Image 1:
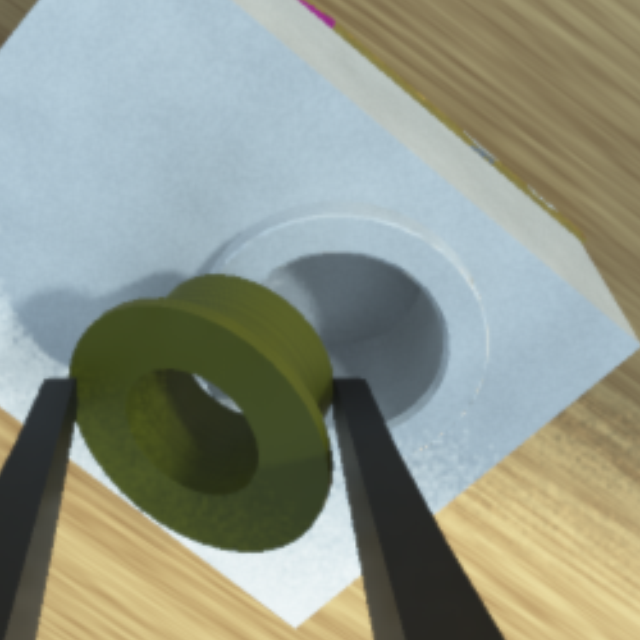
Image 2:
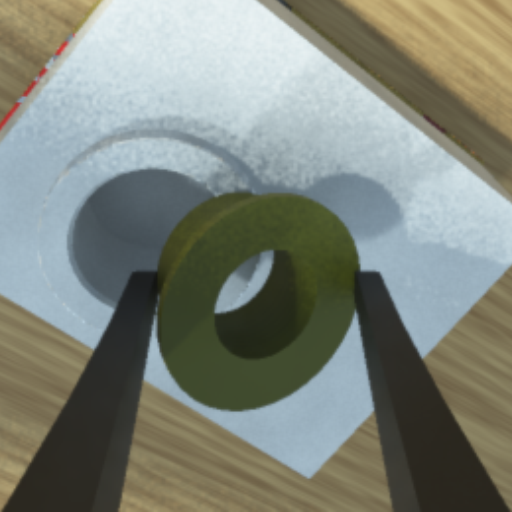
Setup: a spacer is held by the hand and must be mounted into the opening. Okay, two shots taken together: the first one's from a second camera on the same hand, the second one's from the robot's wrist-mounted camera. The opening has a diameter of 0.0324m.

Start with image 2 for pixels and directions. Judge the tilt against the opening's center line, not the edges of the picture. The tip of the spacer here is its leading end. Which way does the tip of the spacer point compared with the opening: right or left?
Left

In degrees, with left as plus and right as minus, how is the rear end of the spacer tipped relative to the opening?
-20.5°

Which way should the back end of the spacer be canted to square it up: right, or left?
It should be canted left.

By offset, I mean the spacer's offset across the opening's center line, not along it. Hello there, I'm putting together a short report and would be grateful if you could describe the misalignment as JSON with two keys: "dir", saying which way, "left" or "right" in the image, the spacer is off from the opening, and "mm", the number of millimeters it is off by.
{"dir": "right", "mm": 15}

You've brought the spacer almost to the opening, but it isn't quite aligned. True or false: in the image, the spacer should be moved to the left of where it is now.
True

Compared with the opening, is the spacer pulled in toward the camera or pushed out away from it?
Pushed out

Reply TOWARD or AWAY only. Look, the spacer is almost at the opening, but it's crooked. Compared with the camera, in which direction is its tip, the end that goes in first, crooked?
AWAY
